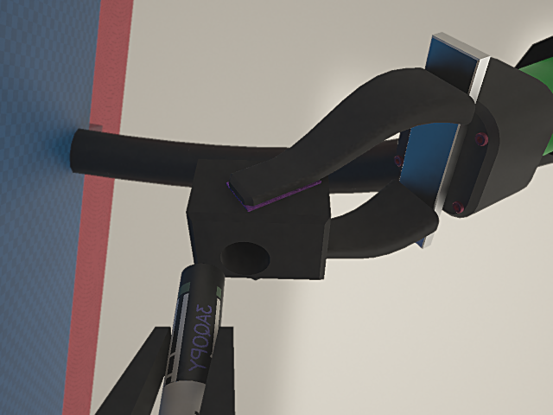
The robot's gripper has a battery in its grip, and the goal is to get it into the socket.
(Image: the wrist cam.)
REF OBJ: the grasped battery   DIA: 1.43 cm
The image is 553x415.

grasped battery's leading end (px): (203, 276)
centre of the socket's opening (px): (245, 259)
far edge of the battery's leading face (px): (202, 289)
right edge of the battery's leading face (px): (225, 278)
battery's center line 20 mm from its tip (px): (196, 330)
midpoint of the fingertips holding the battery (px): (195, 339)
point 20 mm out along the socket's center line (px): (240, 308)
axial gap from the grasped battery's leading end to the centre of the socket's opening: 7.5 mm
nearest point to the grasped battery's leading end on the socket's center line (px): (243, 276)

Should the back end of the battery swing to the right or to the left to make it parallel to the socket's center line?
left

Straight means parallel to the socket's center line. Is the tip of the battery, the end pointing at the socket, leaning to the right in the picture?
No

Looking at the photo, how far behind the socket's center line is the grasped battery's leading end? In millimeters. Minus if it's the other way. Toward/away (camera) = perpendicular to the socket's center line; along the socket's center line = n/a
2.4

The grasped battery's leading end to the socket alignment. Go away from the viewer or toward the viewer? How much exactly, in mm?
2.4 mm toward
